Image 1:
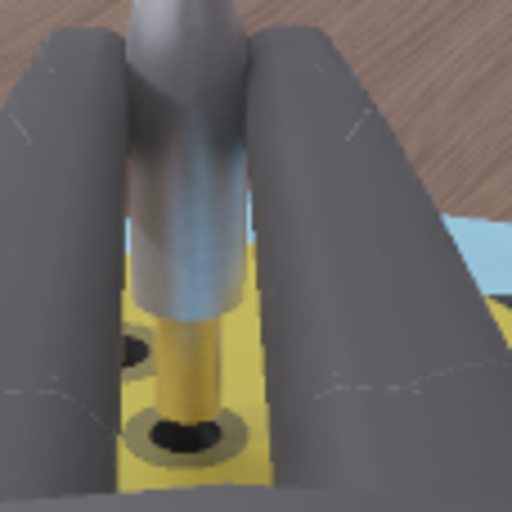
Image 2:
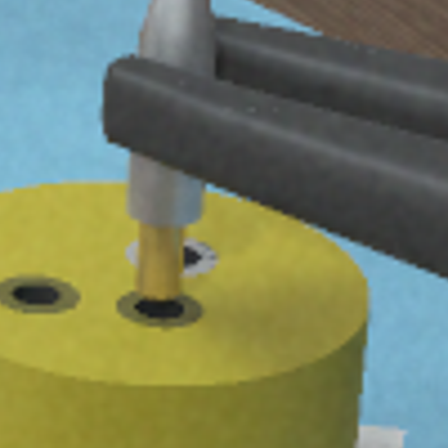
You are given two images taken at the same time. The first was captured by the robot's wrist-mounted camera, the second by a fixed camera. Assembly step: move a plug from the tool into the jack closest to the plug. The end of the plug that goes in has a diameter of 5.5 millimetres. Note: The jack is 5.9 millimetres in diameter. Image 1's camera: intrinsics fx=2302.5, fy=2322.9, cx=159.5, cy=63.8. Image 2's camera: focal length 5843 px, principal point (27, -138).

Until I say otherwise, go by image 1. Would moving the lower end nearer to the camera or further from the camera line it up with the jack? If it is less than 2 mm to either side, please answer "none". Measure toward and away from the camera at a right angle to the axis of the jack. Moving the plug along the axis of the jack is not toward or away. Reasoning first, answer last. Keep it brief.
Image 1: lower end at (188, 414), jack at (185, 434)
Image 2: lower end at (157, 295), jack at (160, 308)
Let g be the gap along the axis, d the offset away from image 1's camera, and s the offset to the right in image 1
s ≈ 0.3 mm
In image 1 it looks 1.6 mm out along the axis: 0.85 g + 0.52 d = 1.6
In image 2 it looks -0.5 mm across the axis (right is positive): -0.89 d + 0.46 s = -0.5
Solving: g = 1.4 mm, d = 0.7 mm
Answer: none
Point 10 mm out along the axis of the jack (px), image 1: (184, 324)
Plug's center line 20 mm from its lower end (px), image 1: (187, 189)
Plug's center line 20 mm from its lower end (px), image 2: (169, 140)
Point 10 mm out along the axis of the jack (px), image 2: (166, 231)
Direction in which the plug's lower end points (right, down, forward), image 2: [-0.06, 0.93, 0.37]
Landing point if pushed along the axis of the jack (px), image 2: (156, 306)
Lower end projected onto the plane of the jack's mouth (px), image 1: (189, 430)
